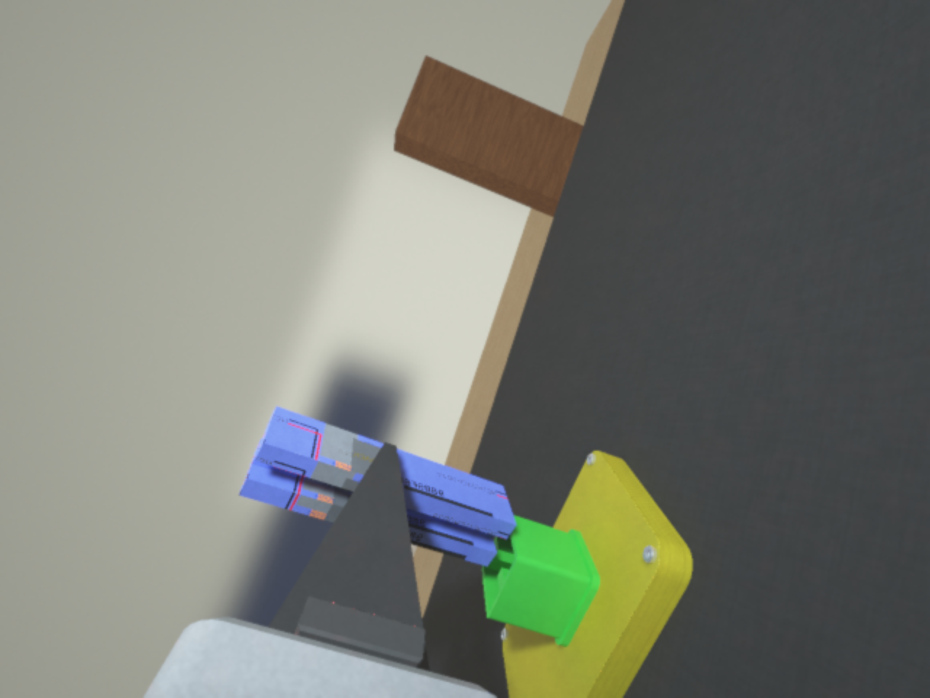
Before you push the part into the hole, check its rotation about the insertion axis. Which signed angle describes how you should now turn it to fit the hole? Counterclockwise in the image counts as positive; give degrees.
+6°

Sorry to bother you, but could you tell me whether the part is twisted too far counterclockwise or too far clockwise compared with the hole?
Clockwise

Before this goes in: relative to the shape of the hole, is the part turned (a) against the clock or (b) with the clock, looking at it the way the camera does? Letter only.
b

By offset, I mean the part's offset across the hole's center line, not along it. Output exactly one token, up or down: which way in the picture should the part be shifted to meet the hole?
down

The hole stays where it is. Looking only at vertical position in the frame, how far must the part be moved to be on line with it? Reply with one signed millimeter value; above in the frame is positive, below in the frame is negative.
-13 mm

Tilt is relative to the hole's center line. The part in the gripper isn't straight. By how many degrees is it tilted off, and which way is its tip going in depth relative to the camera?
12°, tip away from the camera
